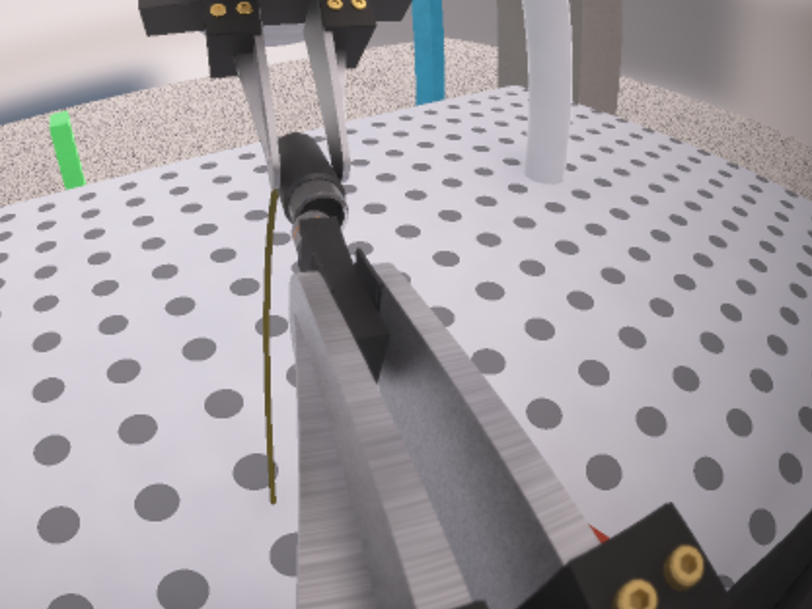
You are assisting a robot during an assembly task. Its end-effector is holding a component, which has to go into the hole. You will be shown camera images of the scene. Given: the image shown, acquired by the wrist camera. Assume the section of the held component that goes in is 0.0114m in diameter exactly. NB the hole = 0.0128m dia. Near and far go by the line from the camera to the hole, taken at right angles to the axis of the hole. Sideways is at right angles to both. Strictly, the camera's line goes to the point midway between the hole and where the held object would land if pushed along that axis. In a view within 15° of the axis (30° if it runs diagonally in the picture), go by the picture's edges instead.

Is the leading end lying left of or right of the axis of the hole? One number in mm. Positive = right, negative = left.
-3.6
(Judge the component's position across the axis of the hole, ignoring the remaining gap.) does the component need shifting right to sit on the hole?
yes
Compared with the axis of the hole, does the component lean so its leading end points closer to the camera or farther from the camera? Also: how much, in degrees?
0.0 degrees
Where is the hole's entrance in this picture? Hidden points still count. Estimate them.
[321, 218]
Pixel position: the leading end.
[311, 227]
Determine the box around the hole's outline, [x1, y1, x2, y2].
[299, 197, 343, 237]
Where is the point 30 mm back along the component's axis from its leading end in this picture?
[338, 299]
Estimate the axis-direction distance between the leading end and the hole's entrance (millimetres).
3.7 mm
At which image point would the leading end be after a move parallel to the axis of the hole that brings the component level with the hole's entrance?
[308, 220]
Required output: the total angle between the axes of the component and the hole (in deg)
0.0 degrees
